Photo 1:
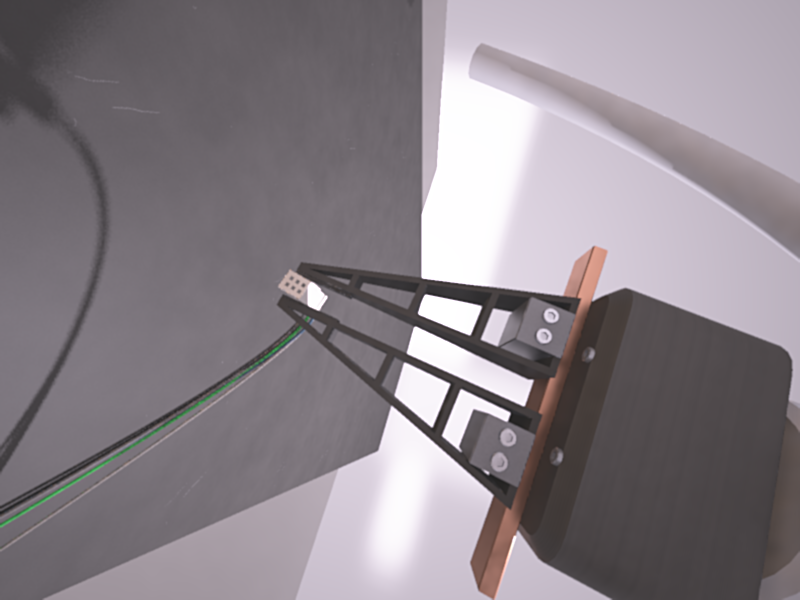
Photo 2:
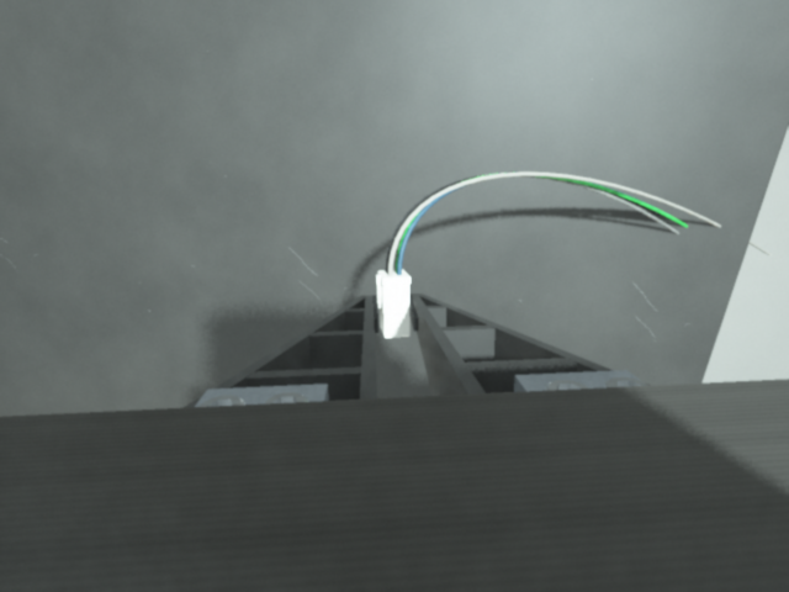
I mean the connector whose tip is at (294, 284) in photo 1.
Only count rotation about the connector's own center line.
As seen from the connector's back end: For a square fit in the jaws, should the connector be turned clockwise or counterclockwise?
Clockwise
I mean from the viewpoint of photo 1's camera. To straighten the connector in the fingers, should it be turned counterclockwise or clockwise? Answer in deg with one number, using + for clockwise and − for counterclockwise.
-6
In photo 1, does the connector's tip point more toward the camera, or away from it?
Toward
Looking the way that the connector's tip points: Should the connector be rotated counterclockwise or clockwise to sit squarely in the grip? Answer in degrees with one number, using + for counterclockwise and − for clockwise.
-6
